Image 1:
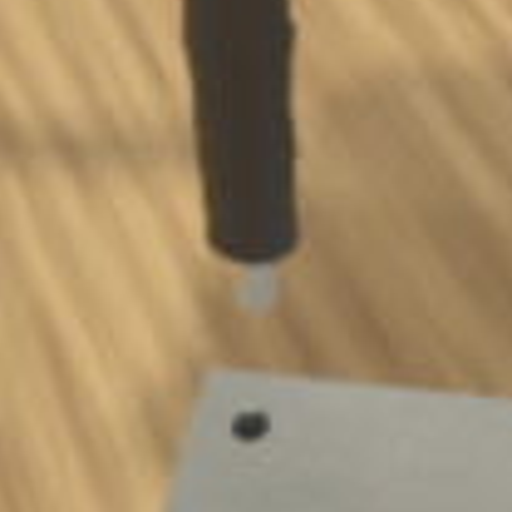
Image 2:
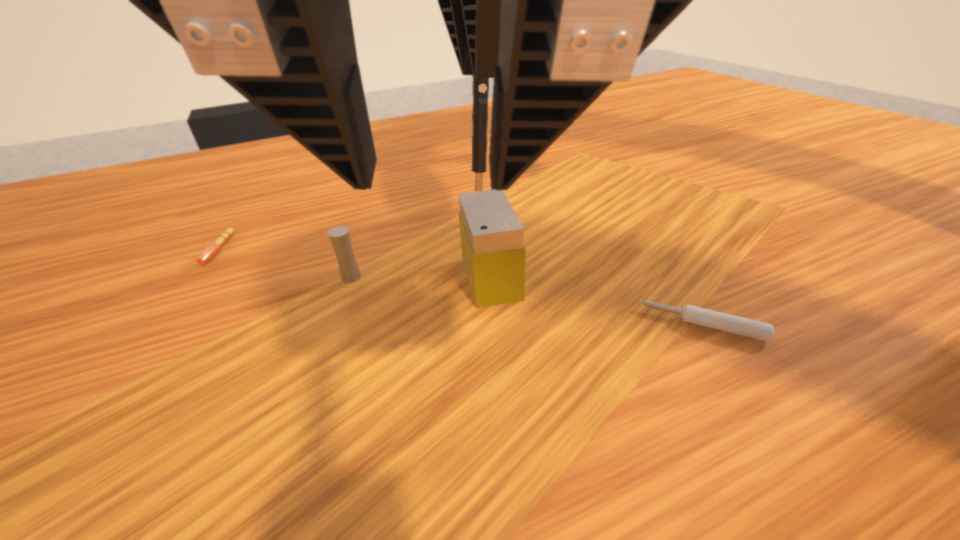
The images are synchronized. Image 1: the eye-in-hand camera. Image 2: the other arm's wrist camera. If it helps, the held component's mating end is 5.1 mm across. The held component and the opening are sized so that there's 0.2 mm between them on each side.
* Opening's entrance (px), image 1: [250, 424]
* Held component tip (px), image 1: [255, 296]
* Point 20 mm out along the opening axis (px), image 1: [230, 331]
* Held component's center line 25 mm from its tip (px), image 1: [247, 168]
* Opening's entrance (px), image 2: [483, 227]
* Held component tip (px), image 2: [478, 190]
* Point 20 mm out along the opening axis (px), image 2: [482, 200]
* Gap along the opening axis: 25.7 mm
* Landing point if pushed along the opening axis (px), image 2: [480, 225]
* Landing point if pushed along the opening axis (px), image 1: [278, 418]
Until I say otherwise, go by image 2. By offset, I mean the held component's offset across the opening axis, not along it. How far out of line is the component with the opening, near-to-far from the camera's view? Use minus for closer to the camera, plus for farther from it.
+3.4 mm
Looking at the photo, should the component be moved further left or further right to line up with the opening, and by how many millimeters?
Further right, 2.2 mm
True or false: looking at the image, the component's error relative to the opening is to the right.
False
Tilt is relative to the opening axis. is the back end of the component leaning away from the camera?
yes
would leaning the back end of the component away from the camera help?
no
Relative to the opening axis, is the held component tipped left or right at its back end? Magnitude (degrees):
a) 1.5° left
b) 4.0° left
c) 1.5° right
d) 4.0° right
d
